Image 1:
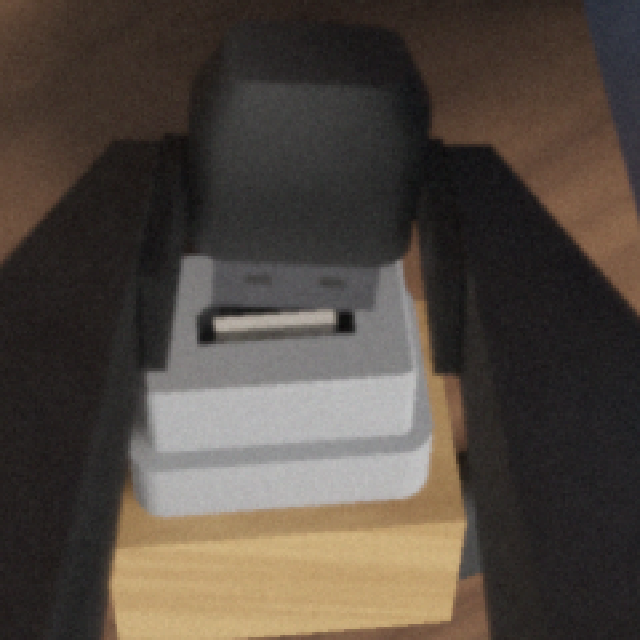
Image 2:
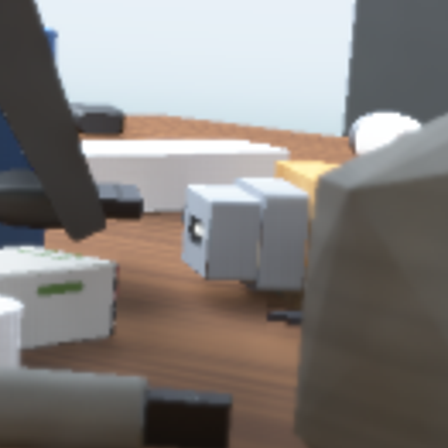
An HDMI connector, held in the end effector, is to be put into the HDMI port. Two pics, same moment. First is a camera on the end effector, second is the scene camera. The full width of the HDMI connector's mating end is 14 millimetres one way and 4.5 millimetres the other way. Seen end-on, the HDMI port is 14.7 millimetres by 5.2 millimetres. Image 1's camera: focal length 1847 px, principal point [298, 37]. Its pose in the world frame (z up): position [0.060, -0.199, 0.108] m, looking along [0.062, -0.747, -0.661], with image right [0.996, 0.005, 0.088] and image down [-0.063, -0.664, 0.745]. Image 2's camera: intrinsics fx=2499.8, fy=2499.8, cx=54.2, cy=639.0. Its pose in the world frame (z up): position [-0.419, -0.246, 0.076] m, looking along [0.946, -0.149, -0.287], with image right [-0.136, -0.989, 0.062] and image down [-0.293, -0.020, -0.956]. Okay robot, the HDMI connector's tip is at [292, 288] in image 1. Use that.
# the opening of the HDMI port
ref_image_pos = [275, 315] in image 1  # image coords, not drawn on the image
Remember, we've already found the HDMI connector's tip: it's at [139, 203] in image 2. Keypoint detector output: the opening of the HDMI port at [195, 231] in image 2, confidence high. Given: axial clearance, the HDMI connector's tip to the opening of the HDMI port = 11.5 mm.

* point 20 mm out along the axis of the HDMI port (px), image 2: [95, 226]

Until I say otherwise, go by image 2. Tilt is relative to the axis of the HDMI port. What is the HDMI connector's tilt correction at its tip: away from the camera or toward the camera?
The tip needs 3° away from the camera.

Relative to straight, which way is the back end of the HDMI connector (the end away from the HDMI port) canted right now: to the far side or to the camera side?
Far side

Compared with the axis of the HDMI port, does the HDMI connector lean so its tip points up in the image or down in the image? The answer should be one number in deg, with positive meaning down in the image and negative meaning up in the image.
0
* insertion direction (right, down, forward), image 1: [0.00, 0.66, 0.75]

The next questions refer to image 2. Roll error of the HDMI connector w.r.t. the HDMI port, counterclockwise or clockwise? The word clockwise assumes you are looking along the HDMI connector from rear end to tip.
clockwise
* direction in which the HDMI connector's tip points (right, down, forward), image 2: [1.00, 0.03, 0.09]

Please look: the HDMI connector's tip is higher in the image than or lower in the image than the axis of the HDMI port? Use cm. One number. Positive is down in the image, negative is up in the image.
-0.49

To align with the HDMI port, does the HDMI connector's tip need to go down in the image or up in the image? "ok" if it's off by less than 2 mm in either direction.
down
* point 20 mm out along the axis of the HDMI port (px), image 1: [274, 186]
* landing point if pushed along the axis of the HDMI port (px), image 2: [196, 206]
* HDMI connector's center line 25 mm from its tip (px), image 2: [12, 198]
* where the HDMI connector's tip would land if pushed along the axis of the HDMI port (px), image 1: [292, 358]
